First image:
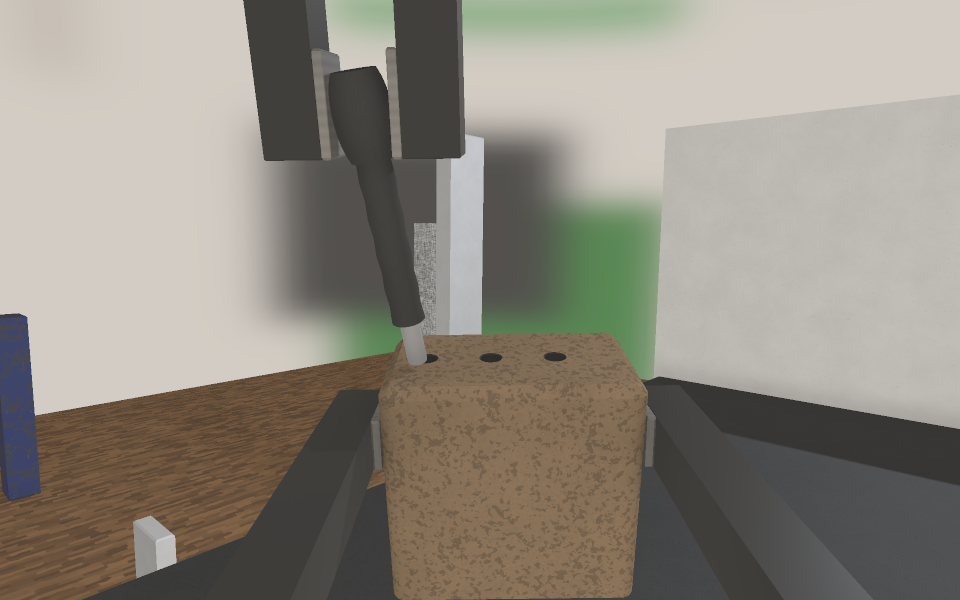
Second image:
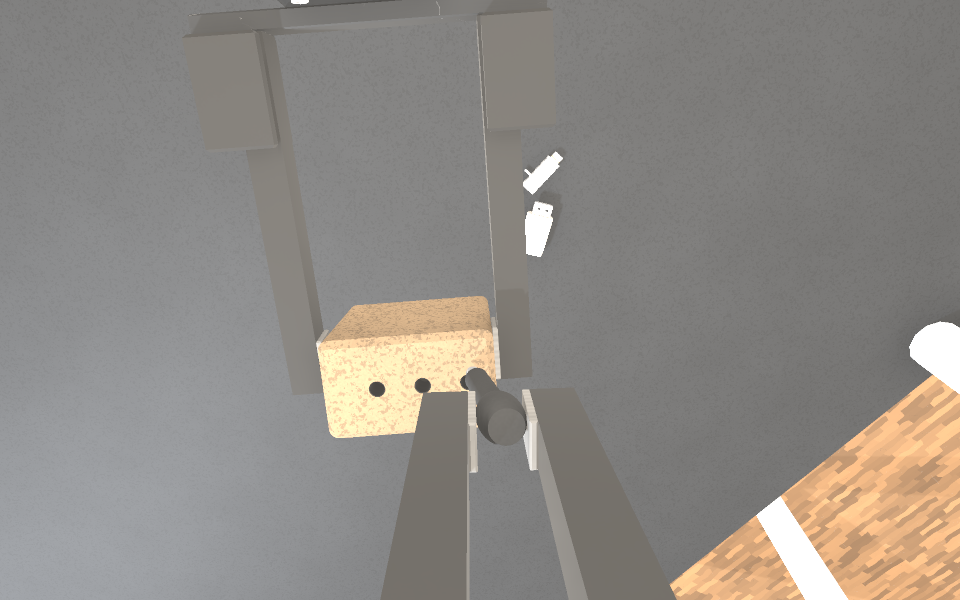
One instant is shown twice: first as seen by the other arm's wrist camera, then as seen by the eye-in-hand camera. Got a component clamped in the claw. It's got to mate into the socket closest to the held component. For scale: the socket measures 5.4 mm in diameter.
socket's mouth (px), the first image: x=426, y=358
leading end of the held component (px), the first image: x=417, y=360
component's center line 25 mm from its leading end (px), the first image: x=397, y=267
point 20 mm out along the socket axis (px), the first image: x=422, y=282
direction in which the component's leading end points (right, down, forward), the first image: [0.14, 0.89, 0.44]
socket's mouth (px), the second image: x=468, y=382
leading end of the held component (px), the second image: x=472, y=372
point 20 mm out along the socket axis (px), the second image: x=468, y=404
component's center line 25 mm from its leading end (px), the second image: x=482, y=388
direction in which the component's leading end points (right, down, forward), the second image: [-0.14, -0.08, 0.99]
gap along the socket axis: 1 mm
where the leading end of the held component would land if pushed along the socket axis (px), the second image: x=472, y=371
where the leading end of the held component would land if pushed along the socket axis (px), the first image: x=418, y=364

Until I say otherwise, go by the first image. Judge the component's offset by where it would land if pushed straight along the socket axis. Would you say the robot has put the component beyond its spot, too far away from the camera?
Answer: No

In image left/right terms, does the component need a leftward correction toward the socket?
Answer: No

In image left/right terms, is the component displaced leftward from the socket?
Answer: Yes

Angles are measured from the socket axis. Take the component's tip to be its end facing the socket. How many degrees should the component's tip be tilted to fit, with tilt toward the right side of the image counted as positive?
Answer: -8°

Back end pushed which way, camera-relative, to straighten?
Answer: Away from the camera.

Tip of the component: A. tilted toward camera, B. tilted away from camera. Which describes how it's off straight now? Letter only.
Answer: B

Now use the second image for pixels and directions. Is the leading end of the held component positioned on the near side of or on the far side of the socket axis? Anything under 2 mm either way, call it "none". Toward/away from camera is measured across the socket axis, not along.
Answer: near side

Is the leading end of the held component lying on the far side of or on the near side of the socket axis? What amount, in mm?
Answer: near side, 4 mm
